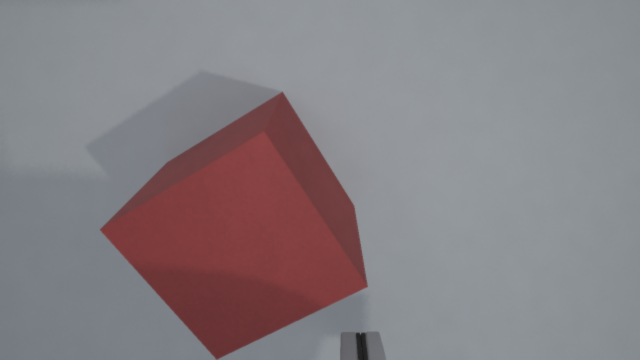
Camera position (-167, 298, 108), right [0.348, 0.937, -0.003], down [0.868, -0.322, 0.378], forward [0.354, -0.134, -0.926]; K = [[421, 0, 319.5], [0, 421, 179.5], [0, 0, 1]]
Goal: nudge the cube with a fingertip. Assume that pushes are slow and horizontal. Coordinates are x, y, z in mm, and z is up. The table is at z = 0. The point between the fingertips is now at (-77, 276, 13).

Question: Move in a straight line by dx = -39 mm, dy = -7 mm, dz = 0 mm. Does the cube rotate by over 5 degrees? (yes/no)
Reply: no

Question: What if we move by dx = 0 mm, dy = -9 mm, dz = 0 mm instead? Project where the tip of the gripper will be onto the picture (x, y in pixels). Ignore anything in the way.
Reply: (329, 356)
